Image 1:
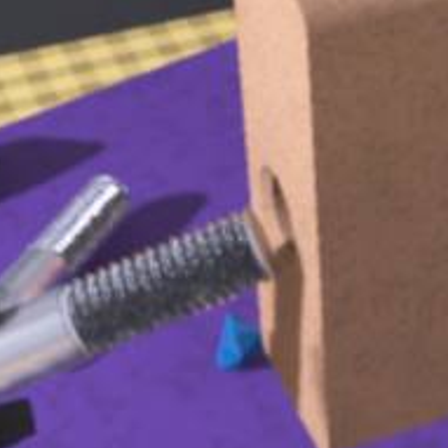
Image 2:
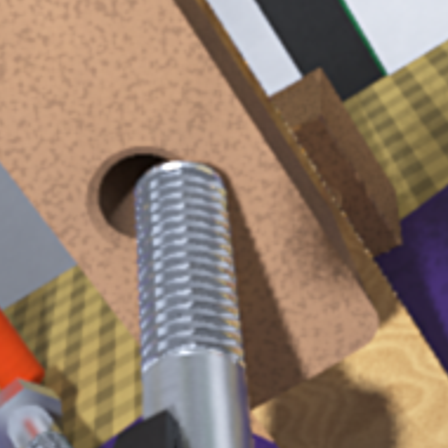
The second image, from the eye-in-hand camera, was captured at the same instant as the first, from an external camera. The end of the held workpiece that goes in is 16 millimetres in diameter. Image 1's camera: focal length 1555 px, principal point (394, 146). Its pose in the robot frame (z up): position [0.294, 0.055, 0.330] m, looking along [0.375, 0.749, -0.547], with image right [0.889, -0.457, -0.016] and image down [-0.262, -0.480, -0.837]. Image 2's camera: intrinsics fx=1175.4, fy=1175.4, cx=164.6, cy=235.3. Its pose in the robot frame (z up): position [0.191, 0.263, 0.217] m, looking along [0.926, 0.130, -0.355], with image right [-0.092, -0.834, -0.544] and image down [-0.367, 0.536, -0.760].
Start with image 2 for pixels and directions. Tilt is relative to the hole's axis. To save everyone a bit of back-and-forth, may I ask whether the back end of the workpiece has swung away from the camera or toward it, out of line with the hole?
Away
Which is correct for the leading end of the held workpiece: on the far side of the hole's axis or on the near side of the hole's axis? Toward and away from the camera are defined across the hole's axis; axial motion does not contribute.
Near side
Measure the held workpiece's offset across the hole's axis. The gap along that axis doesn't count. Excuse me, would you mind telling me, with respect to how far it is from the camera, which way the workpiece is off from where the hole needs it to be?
Too near the camera
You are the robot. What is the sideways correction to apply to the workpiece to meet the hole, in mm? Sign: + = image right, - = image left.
-6.4 mm
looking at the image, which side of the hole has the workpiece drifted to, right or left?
right
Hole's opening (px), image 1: (276, 215)
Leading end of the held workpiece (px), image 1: (263, 242)
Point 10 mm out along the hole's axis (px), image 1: (228, 227)
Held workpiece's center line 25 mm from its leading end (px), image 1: (146, 292)
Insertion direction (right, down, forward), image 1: [0.92, -0.23, 0.33]
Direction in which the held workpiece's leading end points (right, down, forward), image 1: [0.92, -0.39, -0.05]
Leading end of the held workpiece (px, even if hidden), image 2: (180, 191)
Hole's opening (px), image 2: (144, 201)
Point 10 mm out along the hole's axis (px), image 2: (145, 223)
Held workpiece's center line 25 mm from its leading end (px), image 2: (188, 305)
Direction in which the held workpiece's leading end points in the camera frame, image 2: [-0.04, -0.74, 0.67]
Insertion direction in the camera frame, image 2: [-0.04, -0.40, 0.92]
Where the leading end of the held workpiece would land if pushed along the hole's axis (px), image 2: (178, 180)
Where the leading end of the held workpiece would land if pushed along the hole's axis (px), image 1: (289, 235)
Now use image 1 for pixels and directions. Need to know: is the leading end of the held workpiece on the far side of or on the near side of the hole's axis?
Near side
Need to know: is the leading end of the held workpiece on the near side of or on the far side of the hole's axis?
Near side
